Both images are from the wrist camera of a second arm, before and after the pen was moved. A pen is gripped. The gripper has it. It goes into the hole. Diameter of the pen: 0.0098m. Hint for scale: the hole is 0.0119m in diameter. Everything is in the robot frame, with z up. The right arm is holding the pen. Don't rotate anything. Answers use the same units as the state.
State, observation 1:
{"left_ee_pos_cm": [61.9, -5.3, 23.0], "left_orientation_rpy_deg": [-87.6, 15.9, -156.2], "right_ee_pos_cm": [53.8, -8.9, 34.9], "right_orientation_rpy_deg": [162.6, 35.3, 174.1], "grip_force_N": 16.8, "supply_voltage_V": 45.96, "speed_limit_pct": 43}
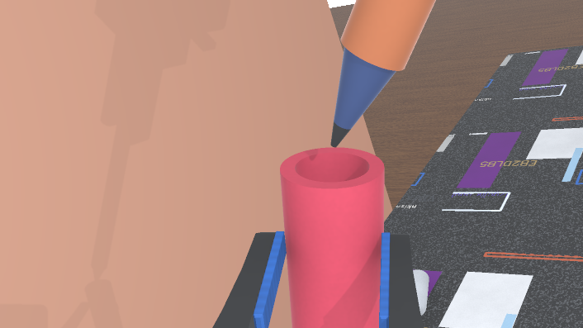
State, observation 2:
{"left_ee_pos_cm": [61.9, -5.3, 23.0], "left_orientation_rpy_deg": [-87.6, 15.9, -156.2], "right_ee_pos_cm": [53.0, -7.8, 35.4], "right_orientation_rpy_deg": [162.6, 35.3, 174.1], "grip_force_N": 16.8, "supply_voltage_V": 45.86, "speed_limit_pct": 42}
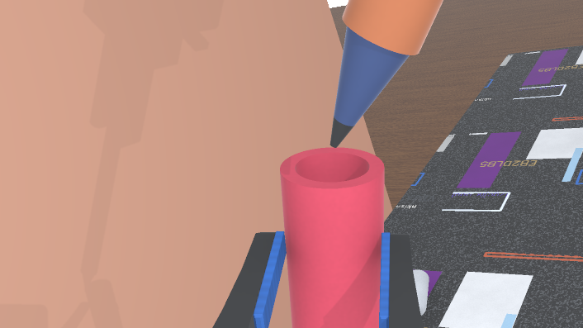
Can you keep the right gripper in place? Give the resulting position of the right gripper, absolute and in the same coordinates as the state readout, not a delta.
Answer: [53.0, -7.8, 35.4]
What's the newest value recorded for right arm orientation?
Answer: [162.6, 35.3, 174.1]
